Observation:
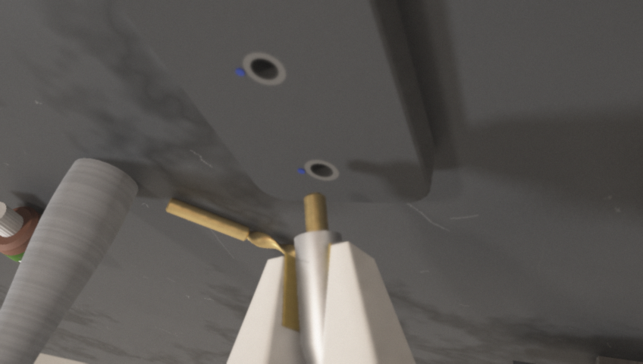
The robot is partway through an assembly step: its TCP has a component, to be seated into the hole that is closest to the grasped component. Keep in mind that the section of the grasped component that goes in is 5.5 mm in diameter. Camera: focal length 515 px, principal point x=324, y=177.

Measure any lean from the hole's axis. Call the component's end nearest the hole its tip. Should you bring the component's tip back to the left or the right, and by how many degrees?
The right, 19°
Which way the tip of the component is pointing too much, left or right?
It points too much to the left.
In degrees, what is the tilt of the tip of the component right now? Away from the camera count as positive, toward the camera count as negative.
-8°
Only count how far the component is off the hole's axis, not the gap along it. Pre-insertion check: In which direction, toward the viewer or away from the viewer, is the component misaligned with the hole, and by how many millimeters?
Toward the viewer, 3.4 mm
